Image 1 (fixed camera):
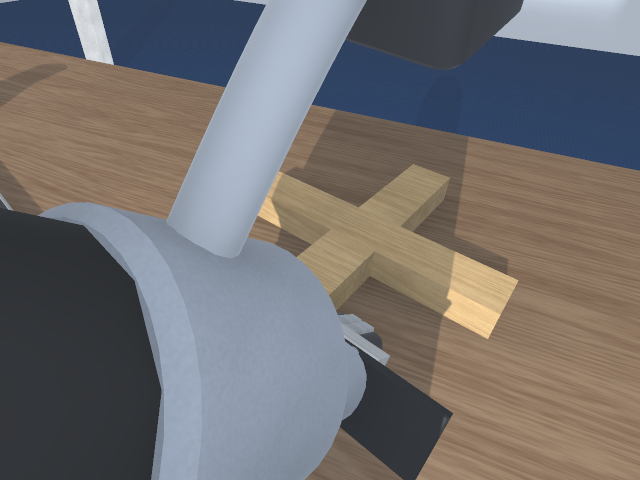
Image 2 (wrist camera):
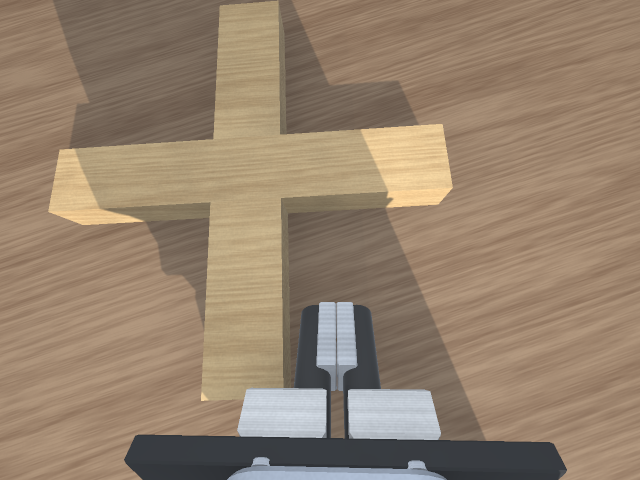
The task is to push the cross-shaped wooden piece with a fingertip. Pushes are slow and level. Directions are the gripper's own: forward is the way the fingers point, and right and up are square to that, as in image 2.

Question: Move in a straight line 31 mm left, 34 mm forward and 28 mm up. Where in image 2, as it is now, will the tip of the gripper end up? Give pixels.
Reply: (258, 205)

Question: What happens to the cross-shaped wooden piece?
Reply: It slides, and turns clockwise by about 15° (seen from above).
